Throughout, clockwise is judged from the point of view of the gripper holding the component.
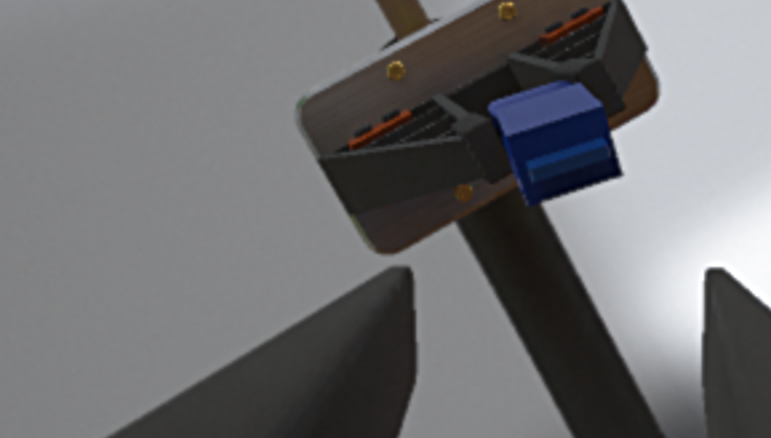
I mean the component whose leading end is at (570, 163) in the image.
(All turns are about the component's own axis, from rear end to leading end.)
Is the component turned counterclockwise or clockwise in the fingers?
Counterclockwise

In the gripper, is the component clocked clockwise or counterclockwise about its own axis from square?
Counterclockwise
